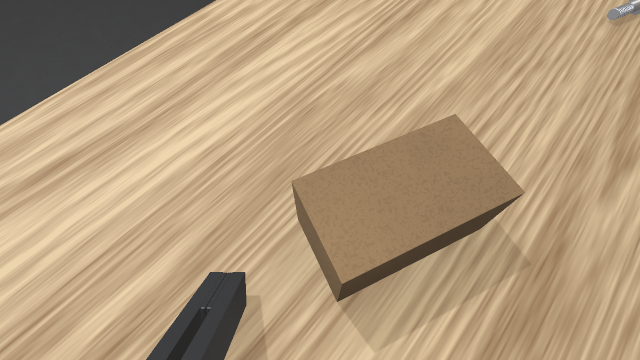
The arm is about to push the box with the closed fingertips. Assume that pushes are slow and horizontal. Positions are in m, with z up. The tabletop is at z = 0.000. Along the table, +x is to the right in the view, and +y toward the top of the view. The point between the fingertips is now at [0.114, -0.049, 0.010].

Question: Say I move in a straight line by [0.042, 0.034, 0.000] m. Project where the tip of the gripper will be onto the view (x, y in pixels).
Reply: [328, 213]

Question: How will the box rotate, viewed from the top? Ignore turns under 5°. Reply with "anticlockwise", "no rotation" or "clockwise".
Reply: clockwise

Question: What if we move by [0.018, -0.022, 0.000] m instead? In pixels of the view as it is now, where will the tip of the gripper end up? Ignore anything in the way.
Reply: [268, 349]
